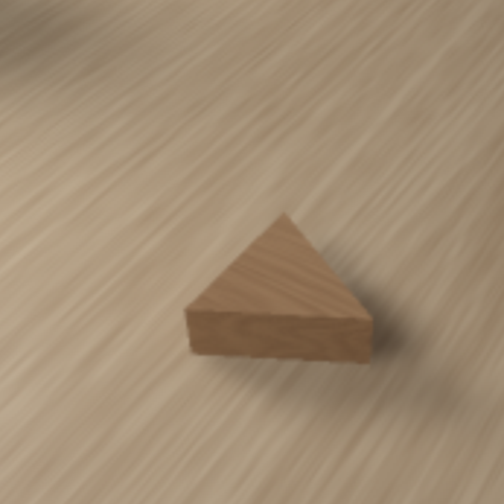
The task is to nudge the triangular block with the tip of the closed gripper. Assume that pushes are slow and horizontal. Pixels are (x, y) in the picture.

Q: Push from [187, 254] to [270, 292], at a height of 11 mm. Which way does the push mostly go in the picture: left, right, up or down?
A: right

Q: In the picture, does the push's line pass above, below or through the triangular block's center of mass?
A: Through it

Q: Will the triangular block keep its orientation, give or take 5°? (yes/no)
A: yes
